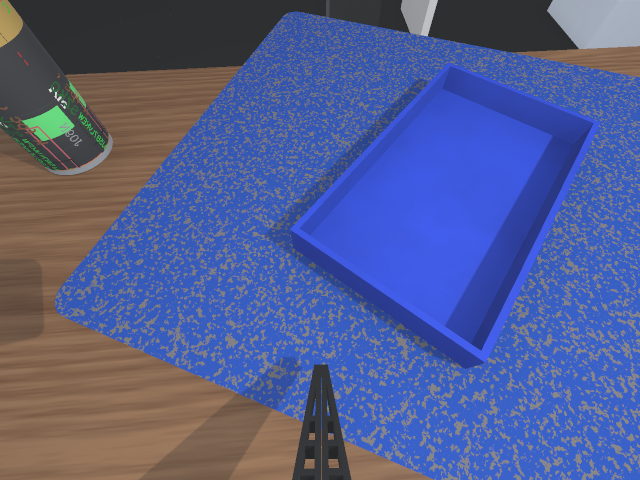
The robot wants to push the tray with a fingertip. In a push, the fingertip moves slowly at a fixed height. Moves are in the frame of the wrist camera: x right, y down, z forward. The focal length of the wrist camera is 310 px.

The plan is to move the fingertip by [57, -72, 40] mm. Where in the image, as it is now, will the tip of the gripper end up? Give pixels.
[412, 226]

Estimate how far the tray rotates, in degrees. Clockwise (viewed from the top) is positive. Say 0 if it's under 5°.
0

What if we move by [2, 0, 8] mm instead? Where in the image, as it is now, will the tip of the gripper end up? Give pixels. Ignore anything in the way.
[324, 363]

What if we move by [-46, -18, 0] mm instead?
[228, 332]

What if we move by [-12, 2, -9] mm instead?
[294, 380]

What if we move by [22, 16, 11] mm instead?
[362, 389]
